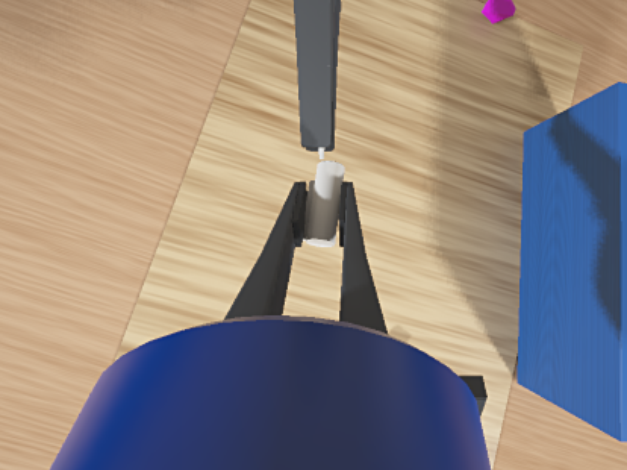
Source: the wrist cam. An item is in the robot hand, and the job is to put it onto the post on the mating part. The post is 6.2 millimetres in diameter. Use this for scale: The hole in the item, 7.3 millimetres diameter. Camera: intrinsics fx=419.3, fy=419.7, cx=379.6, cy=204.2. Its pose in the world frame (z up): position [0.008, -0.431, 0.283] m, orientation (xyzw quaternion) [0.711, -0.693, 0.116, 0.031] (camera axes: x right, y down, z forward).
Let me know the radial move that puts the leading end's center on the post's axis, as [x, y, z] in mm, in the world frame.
[0.0, 2.6, -18.2]
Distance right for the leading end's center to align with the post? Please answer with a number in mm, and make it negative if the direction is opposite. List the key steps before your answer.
Leading end at [331, 166], post at [321, 158]
Gap along the axis ≈ 7.2 mm
Pushed straight on, it lands at [331, 148]
Its miss has a component of 9.8 px right
Scale that way ≈ 2.46 px/mm
Offset = 9.8 / 2.46 = 4.0 mm
Answer: -4.0
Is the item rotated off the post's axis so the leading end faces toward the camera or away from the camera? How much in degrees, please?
13° away
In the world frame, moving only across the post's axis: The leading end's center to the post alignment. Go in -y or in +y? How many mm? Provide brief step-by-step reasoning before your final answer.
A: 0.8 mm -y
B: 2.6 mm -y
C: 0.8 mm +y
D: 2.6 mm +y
Move right ≈ -4.0 mm, along [0.02, -1.00, 0.08]
Move away from the camera ≈ 17.9 mm, along [0.00, -0.08, -1.00]
y: -4.0 × -1.0 + 17.9 × -0.08 = 2.6 mm
Answer: D
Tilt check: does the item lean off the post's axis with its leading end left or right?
right
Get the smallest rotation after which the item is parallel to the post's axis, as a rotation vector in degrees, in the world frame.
[0, -12, 8]
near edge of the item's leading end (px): [331, 160]
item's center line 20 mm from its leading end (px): [324, 215]
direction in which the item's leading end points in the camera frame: [0.09, -0.93, 0.35]
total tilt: 15°
